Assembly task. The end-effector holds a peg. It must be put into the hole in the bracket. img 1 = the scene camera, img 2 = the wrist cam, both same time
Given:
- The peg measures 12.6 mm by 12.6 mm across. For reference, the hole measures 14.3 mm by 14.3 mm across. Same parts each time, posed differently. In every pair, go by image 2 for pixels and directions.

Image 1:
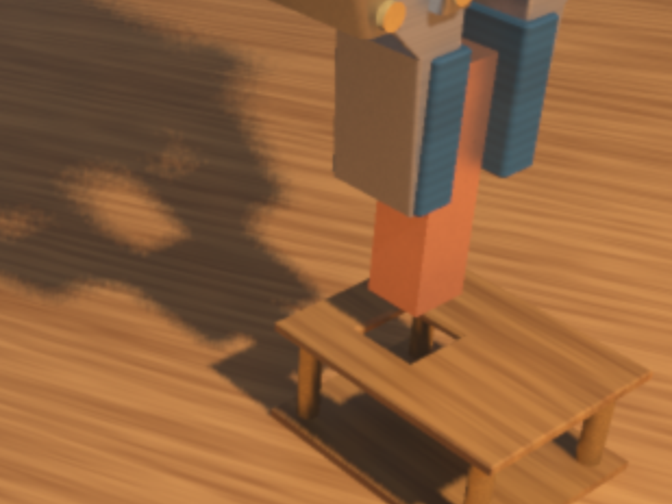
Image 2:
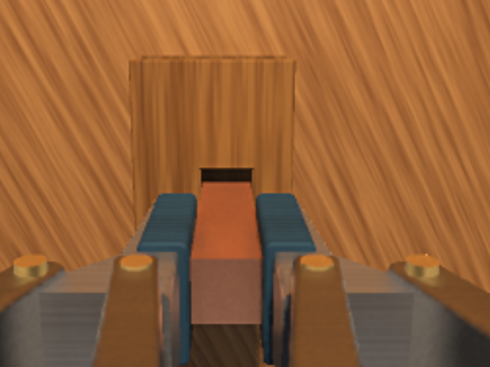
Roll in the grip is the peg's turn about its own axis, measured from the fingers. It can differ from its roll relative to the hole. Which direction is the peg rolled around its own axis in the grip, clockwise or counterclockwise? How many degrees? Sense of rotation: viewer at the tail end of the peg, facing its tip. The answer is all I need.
0 degrees
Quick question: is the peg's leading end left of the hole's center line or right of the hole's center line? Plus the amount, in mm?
0.0 mm
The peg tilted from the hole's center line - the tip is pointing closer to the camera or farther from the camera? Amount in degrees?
0 degrees
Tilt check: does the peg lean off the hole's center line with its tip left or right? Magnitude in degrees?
0 degrees
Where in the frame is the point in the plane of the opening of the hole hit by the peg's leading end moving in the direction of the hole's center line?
(226,194)
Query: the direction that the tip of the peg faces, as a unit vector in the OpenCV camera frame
[0.00, -0.21, 0.98]
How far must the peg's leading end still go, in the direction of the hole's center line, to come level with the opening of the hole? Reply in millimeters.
9.6 mm

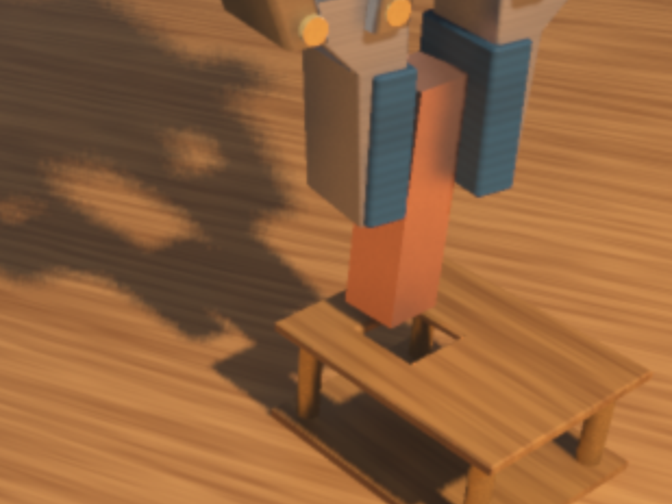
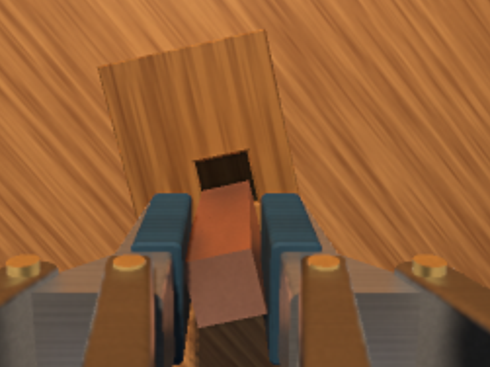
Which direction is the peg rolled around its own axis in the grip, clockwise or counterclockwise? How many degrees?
13 degrees counterclockwise
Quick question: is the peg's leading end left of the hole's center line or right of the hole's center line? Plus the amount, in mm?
1.1 mm right
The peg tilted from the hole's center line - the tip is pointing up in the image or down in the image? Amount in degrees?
0 degrees
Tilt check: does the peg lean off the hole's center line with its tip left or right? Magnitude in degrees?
1 degree right
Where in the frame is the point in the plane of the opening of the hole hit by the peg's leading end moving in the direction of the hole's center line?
(230,204)
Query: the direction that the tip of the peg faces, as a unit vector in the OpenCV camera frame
[0.03, -0.18, 0.98]
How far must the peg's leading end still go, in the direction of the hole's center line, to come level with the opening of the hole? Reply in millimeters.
3.5 mm

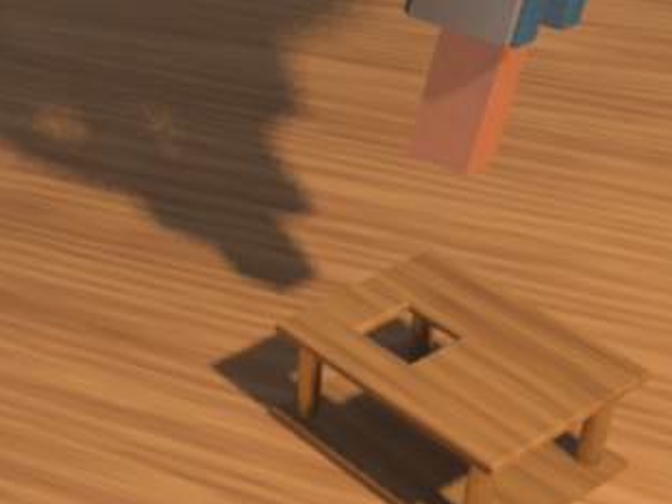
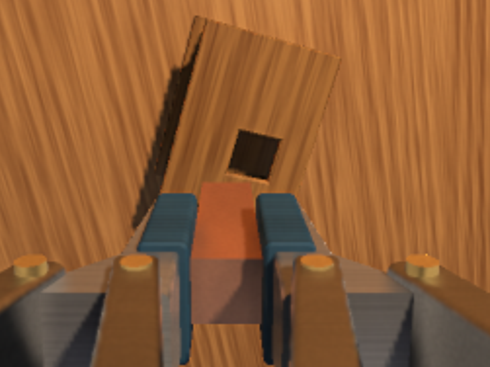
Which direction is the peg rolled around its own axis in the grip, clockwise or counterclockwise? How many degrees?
0 degrees
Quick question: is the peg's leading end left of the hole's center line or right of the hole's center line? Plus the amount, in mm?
15.2 mm left
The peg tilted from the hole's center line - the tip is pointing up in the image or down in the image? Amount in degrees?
4 degrees down
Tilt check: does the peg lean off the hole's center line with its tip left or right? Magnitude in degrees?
11 degrees right
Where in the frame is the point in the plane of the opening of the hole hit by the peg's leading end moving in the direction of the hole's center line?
(207,169)
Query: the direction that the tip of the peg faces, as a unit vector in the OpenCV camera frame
[0.00, -0.21, 0.98]
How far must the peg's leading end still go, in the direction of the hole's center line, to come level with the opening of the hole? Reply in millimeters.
31.1 mm

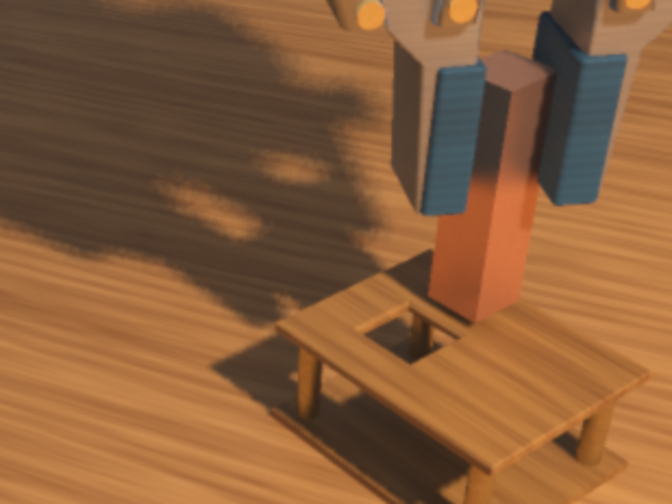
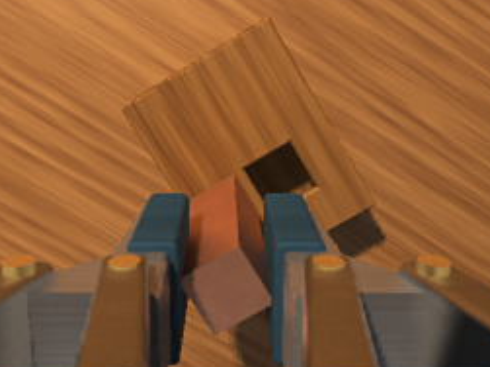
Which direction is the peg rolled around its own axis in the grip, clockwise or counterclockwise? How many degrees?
31 degrees counterclockwise
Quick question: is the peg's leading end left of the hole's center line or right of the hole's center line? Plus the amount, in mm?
15.5 mm left
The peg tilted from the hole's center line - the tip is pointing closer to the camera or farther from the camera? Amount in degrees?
0 degrees
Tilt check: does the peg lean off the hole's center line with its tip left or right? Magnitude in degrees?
0 degrees
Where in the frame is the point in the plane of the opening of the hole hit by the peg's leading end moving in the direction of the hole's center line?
(225,203)
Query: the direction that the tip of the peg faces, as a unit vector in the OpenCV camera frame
[0.00, -0.20, 0.98]
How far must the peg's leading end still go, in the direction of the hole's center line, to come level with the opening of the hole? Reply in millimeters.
2.1 mm

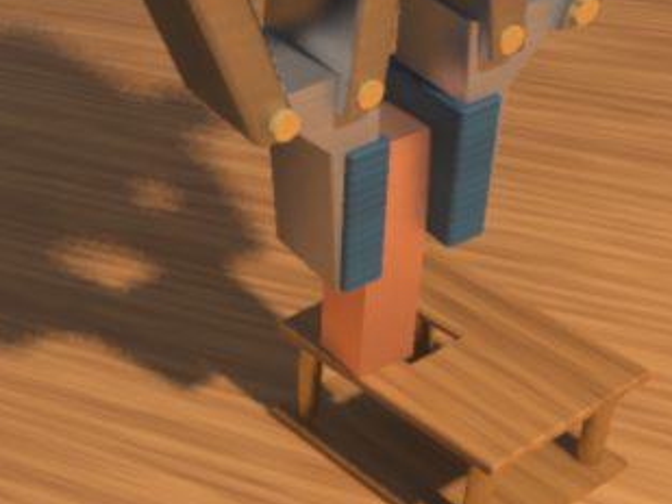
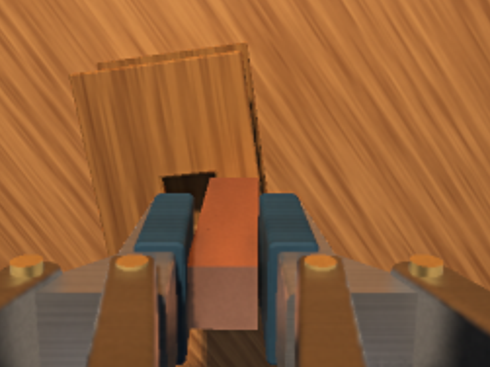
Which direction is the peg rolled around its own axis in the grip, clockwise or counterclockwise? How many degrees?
1 degree counterclockwise
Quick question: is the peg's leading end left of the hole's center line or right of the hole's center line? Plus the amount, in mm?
10.6 mm right
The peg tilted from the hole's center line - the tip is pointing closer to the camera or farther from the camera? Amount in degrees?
1 degree farther
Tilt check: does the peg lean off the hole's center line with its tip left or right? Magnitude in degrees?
2 degrees left
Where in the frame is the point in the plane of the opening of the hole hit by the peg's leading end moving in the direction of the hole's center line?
(234,199)
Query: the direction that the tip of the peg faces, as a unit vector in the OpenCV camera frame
[0.06, -0.26, 0.96]
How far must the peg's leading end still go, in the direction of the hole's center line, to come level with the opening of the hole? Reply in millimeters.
0.4 mm
